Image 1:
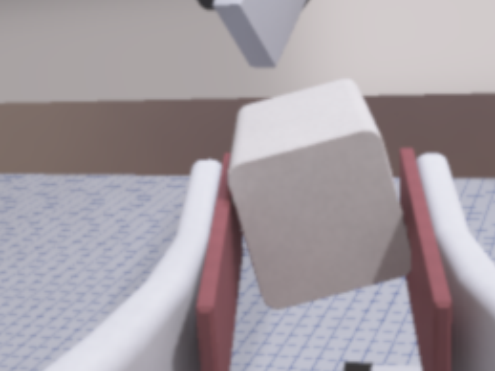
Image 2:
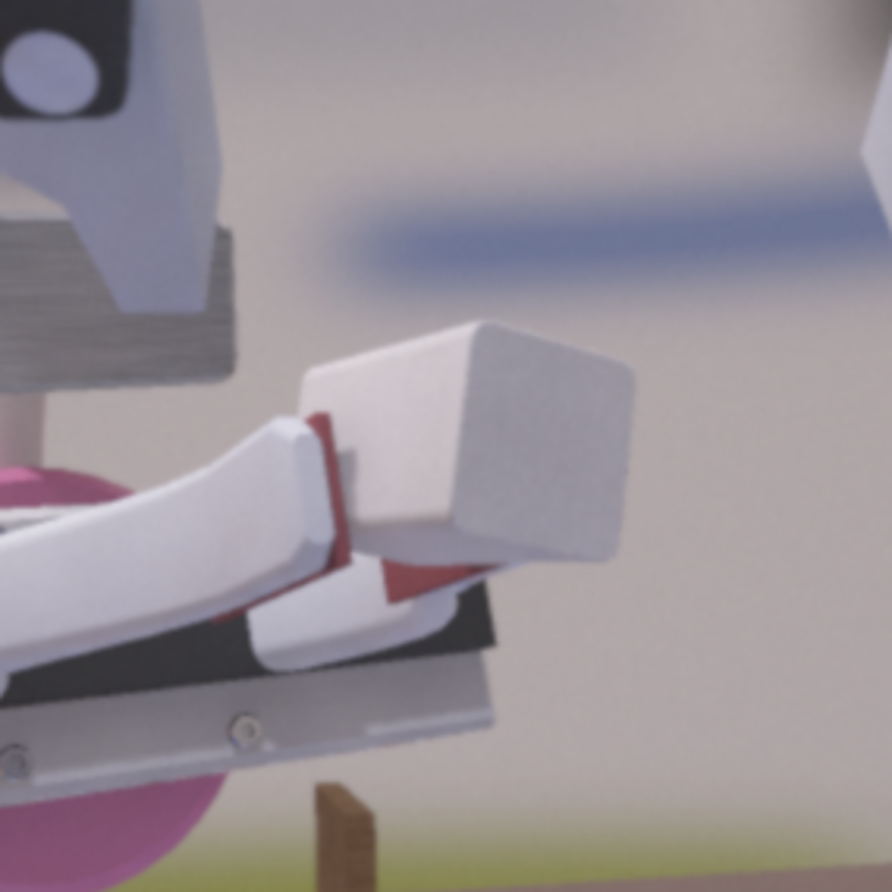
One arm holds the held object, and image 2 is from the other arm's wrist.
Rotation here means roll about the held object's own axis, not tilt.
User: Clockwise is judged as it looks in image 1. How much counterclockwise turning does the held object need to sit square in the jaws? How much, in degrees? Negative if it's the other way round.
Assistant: -13
